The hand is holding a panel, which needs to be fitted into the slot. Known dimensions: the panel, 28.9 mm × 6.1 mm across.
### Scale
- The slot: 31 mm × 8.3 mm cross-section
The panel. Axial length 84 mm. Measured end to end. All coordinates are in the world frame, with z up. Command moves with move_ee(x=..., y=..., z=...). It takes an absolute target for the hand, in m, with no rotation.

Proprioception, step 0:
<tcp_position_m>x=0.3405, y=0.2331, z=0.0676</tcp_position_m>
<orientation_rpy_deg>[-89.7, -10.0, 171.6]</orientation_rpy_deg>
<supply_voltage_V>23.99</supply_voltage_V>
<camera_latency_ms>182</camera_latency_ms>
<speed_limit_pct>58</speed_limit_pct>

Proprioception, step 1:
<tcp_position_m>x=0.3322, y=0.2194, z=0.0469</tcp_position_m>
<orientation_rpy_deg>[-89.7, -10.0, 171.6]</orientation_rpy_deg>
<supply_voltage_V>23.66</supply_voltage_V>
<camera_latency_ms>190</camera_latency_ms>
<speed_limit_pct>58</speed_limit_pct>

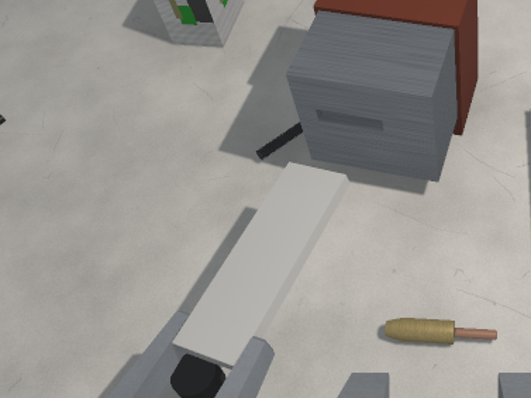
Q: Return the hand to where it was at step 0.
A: move_ee(x=0.3405, y=0.2331, z=0.0676)
